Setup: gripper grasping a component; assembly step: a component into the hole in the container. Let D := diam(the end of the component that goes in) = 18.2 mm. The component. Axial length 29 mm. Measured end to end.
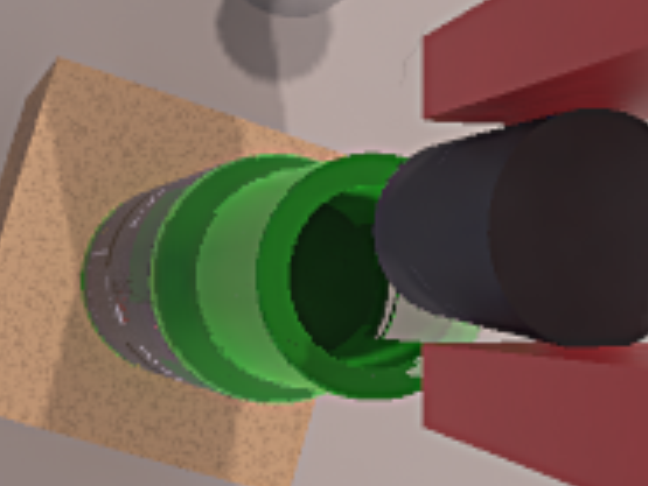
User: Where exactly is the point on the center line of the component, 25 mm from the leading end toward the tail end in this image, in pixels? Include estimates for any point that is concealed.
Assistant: (576, 229)

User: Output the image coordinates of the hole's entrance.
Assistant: (377, 276)

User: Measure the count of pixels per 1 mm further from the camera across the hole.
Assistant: 9.3

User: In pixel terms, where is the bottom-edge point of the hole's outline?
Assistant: (383, 368)

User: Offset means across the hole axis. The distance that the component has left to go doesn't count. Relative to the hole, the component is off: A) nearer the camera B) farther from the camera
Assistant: B

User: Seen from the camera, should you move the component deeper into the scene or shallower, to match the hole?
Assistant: Shallower

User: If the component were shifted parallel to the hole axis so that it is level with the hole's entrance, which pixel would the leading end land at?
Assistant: (413, 234)

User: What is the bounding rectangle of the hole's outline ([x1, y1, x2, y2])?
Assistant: [289, 184, 463, 368]

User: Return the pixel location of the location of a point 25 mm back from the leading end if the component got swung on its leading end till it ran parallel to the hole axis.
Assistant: (569, 219)

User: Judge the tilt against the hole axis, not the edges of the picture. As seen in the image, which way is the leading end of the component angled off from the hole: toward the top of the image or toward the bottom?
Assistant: top

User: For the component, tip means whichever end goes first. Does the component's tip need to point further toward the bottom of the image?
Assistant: Yes

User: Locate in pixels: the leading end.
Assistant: (456, 229)

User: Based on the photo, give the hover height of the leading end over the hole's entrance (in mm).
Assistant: 12 mm
